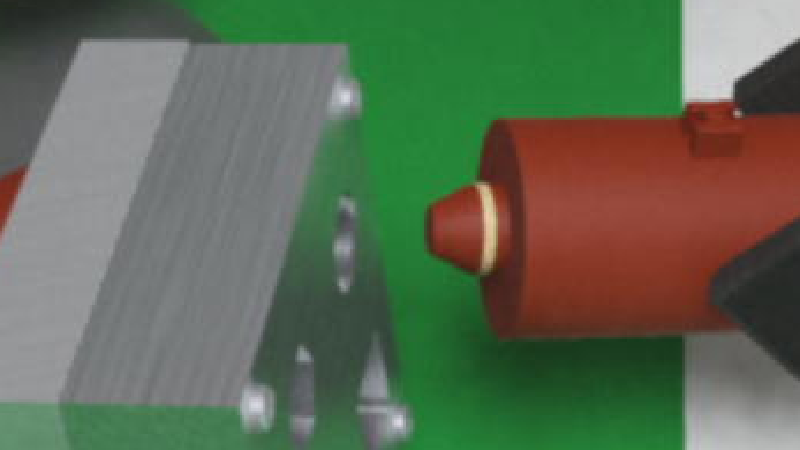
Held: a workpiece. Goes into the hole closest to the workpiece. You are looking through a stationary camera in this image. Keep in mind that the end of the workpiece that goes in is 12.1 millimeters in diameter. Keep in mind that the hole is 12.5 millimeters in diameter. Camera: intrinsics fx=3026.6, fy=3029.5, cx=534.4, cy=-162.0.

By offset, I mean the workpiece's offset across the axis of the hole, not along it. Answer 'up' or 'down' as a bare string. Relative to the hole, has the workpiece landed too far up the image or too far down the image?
up
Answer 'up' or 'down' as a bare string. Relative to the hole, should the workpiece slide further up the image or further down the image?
down
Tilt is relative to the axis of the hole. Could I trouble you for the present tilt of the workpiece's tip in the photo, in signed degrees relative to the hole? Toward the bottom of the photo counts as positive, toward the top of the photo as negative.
+2°
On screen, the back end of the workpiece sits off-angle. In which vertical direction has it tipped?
Up
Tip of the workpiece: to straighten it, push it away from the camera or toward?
Away
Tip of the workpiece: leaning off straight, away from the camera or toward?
Toward
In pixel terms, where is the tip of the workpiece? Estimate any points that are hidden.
(429,230)
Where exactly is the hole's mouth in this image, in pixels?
(345,241)
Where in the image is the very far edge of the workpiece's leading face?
(424,230)
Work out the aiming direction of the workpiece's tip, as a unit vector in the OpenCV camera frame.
[-0.97, -0.01, -0.25]
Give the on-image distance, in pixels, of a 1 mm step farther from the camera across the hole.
1.6
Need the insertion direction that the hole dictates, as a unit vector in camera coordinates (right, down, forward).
[-0.99, 0.01, 0.16]
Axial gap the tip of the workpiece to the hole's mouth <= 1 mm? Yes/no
no
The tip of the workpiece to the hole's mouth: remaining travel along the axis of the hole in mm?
12 mm
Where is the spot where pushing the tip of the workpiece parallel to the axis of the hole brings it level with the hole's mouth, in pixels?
(342,228)
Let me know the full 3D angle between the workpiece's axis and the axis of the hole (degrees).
23°
